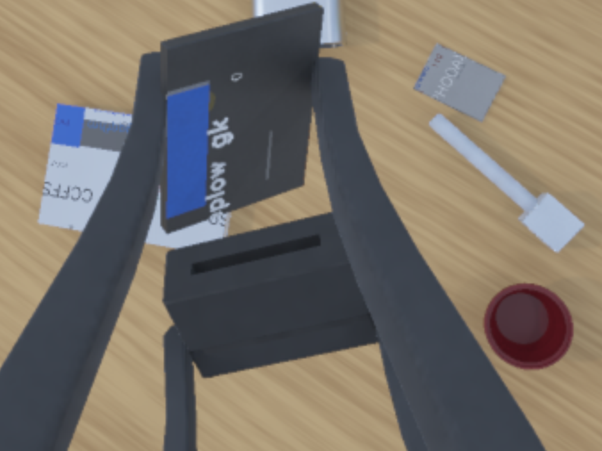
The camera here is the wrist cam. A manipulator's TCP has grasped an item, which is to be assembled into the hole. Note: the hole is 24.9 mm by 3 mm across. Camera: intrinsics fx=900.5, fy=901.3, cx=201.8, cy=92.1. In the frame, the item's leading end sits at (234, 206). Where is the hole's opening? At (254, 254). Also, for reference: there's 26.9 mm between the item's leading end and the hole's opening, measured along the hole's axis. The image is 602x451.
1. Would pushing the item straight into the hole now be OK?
Not yet. Tilt the item's rear end 20° to the left and 6° away from the viewer, pivoting on its leading end. Twist it 30° clockwise, as seen from its rear end. Shift the item 17.7 mm away from the viewer. Then slide it straight in.
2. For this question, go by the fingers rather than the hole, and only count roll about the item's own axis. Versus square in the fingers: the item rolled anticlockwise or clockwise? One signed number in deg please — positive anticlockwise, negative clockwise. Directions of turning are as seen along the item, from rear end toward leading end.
+30
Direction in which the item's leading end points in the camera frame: [-0.02, 0.82, 0.57]
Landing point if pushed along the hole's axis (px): (283, 321)
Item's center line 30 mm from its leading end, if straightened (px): (165, 45)
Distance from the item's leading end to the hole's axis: 17.7 mm
